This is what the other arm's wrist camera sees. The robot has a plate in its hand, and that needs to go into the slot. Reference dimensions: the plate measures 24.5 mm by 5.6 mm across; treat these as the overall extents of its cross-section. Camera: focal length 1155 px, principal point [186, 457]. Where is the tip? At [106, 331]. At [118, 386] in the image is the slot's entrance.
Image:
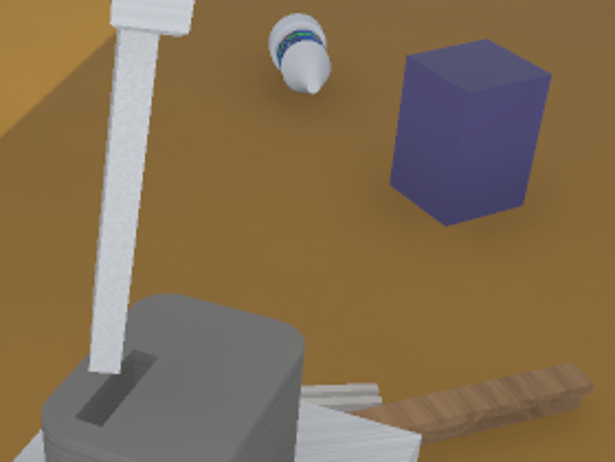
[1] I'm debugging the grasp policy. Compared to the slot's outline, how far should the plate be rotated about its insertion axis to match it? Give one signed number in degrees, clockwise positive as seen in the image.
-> 26.7°
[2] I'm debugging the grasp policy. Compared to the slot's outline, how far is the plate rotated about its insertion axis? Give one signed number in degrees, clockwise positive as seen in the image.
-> -26.7°
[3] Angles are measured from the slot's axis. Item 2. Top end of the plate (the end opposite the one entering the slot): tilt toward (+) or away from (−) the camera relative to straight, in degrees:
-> 4.2°
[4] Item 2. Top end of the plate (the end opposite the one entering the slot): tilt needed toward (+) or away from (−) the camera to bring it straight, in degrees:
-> -4.2°
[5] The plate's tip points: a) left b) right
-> a
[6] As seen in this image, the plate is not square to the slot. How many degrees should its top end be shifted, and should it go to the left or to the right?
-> 6.7 degrees, to the left
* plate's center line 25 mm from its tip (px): [117, 219]
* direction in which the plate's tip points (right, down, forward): [-0.13, 0.71, 0.70]
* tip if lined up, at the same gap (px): [115, 330]
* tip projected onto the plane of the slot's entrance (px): [108, 387]
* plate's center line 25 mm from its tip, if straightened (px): [100, 213]
